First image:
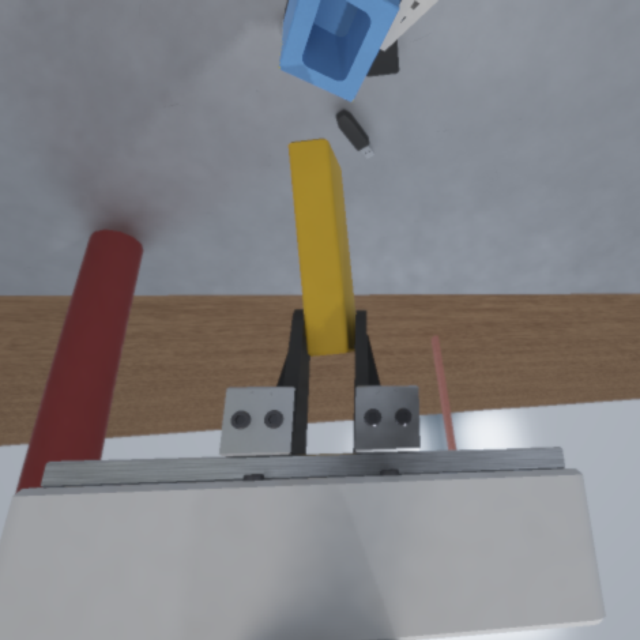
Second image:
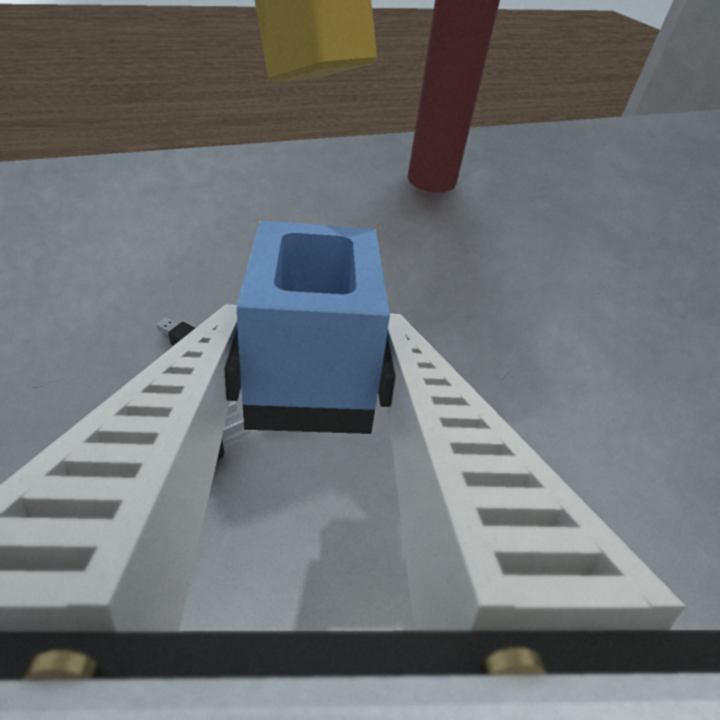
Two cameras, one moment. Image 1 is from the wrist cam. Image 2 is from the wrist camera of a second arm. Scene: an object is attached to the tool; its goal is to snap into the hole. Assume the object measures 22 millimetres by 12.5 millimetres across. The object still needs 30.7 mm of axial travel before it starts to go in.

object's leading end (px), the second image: (320, 73)
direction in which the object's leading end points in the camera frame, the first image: [-0.10, -0.99, 0.04]

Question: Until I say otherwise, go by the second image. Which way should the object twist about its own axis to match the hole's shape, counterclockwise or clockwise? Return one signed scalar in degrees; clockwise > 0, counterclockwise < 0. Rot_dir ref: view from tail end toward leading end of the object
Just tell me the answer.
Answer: 33
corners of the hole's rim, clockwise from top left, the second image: (282, 231), (352, 236), (357, 295), (272, 290)
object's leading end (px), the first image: (316, 155)
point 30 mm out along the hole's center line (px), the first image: (332, 113)
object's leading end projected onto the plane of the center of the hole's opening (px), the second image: (314, 225)
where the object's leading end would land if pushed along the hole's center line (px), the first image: (320, 86)

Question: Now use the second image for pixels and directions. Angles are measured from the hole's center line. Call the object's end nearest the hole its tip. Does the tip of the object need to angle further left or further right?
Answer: Further left

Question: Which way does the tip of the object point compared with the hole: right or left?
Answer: Right
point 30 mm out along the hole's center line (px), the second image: (324, 97)
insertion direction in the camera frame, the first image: [-0.04, -0.94, 0.33]
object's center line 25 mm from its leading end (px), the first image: (323, 230)

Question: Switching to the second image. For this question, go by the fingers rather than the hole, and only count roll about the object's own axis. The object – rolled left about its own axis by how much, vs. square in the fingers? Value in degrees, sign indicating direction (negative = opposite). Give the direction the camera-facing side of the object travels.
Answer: -8

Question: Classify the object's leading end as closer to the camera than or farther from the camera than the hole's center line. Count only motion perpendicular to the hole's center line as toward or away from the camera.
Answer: farther

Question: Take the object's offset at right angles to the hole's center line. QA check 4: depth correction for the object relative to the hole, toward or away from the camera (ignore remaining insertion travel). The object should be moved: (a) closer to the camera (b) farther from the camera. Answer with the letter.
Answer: a
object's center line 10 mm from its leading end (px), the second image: (311, 11)
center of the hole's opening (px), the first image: (335, 41)

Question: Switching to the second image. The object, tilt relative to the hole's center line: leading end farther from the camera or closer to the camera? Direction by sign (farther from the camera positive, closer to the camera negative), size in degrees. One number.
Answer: -13

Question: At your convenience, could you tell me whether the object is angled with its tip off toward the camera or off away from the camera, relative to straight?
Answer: Toward
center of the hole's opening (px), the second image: (316, 260)

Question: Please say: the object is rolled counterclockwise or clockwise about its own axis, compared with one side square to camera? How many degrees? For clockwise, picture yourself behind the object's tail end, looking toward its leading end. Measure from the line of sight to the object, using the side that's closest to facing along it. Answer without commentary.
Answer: 32° counterclockwise

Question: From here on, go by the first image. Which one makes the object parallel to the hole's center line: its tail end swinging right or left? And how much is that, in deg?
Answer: 8° left

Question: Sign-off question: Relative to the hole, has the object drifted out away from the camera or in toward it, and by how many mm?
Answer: Out away from the camera, 16.9 mm
